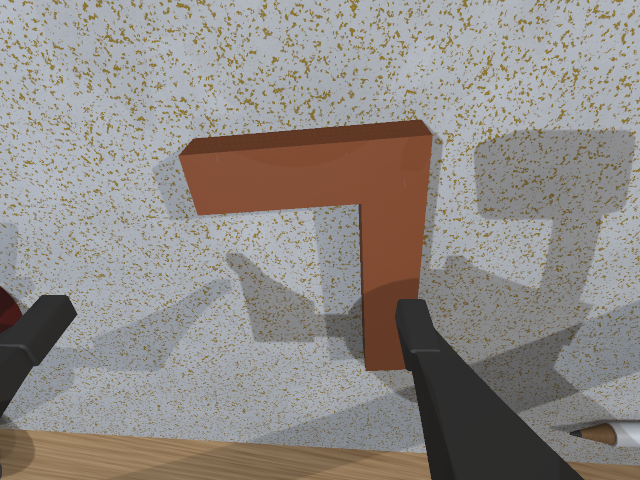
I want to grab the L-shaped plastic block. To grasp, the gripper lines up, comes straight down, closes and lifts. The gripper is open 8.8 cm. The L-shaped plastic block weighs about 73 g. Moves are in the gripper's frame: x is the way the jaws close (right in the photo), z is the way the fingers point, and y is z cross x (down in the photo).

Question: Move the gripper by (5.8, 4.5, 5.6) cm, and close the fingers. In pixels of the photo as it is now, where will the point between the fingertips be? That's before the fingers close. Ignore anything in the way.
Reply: (394, 289)

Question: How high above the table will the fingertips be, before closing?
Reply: 1.0 cm

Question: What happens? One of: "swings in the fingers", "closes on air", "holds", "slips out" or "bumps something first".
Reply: holds

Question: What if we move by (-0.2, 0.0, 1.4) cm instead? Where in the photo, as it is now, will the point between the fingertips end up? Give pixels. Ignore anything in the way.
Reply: (237, 272)

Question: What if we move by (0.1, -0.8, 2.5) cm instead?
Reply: (251, 231)
